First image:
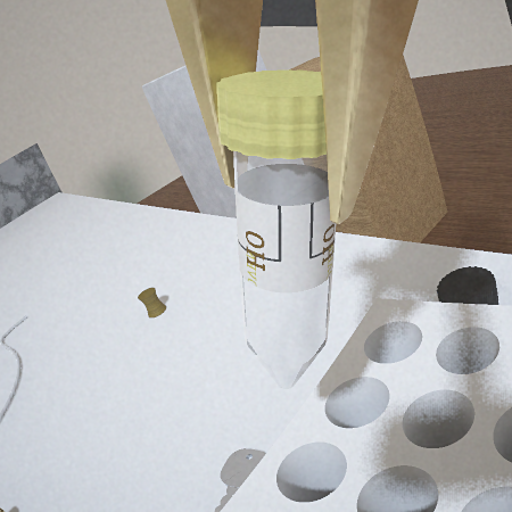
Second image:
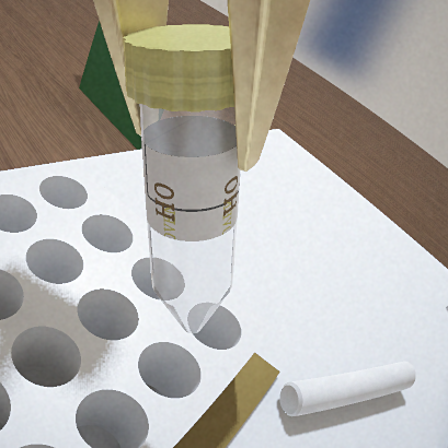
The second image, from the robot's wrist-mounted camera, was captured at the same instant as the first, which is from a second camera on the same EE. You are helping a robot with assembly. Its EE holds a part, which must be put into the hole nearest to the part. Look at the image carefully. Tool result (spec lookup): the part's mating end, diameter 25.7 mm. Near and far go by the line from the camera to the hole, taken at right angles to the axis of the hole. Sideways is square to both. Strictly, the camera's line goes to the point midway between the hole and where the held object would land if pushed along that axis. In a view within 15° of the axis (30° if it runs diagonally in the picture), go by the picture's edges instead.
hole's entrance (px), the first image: (310, 471)
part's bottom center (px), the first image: (285, 382)
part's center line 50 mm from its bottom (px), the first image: (286, 261)
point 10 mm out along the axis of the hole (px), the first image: (302, 458)
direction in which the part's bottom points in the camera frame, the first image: [0.00, 0.89, 0.45]
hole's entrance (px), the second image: (170, 369)
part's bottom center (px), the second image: (192, 326)
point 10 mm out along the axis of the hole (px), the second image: (177, 358)
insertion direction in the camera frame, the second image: [-0.36, 0.80, 0.48]
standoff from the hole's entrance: 44.2 mm
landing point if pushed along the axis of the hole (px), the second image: (154, 381)
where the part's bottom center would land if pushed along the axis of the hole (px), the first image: (325, 451)
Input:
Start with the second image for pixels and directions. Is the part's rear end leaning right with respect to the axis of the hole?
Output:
no
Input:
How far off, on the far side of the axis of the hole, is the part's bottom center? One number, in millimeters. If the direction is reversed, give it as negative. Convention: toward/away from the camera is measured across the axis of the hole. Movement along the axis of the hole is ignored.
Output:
-10.0
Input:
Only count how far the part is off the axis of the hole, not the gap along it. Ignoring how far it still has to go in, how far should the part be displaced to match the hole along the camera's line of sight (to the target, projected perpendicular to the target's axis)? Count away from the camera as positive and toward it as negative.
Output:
+10.0 mm
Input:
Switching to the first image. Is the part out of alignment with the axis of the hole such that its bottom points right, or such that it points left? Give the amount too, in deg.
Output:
left, 18°
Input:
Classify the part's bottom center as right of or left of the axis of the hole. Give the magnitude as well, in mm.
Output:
right, 9.1 mm
